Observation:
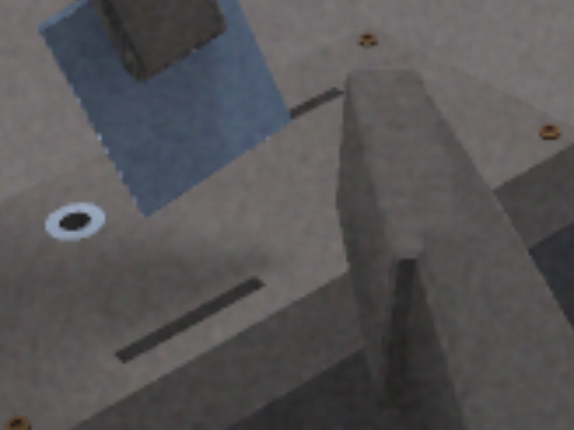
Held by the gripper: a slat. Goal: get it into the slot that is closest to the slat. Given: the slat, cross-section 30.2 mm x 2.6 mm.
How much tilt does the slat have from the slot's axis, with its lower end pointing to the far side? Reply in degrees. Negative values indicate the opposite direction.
3
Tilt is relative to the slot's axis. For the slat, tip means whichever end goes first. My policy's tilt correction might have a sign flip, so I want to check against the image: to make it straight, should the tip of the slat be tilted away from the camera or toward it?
The tip should be tilted toward the camera.
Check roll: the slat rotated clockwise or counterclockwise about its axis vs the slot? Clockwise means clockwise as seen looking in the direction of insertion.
Clockwise
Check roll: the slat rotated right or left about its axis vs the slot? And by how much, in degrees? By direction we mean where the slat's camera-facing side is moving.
9° left
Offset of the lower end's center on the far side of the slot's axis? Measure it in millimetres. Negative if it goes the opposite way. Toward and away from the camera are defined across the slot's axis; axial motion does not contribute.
4.9
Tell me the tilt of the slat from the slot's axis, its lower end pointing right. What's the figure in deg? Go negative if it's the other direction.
16
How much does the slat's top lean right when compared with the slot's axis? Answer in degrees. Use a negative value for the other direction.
-16
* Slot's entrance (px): (191, 318)
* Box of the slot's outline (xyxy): [113, 276, 266, 364]
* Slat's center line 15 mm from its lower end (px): (183, 100)
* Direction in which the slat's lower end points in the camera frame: [0.39, 0.74, 0.55]
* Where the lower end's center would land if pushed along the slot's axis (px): (233, 295)
